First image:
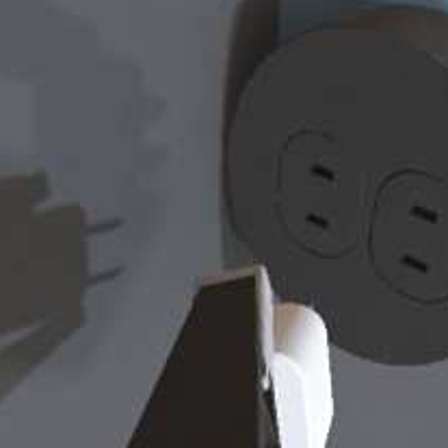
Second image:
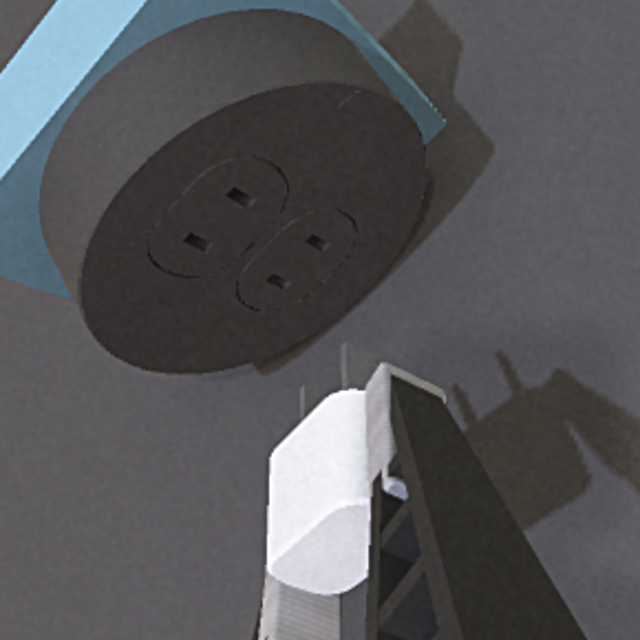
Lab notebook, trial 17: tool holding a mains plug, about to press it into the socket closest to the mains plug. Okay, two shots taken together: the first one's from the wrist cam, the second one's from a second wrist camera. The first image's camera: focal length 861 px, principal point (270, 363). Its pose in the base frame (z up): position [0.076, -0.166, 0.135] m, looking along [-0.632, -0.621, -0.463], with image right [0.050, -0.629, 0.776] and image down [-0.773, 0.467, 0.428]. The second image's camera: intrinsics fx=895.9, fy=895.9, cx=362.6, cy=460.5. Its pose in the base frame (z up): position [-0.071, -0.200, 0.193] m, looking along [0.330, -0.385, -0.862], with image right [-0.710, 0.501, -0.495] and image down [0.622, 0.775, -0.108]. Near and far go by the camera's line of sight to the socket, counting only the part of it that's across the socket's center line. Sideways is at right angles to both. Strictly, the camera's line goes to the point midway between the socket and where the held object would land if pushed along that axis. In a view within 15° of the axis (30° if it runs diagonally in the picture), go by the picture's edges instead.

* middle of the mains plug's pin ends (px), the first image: (299, 336)
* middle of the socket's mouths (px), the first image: (418, 238)
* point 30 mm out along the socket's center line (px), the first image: (340, 292)
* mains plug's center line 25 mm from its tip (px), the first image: (276, 392)
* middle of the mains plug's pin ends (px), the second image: (336, 371)
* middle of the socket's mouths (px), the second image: (219, 220)
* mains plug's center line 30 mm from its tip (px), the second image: (340, 506)
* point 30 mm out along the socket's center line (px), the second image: (288, 331)
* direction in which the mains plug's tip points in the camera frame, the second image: [-0.04, -0.77, 0.63]
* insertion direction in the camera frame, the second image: [-0.49, -0.79, 0.38]
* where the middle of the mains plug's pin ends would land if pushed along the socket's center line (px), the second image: (232, 207)
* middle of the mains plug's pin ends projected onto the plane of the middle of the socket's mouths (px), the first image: (414, 253)
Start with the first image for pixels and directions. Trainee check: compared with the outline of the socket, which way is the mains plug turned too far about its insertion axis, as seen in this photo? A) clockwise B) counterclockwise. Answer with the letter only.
B
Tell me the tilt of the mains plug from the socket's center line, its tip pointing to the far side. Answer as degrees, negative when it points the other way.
28
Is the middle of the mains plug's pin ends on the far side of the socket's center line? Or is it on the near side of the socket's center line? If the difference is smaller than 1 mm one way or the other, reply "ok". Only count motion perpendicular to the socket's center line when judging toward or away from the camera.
far side
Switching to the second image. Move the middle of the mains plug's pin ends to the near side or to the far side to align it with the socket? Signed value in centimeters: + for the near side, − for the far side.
-0.13
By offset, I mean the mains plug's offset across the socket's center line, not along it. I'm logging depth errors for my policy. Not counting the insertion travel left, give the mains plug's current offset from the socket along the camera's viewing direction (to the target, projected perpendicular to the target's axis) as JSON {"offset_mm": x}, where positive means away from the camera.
{"offset_mm": -1.3}
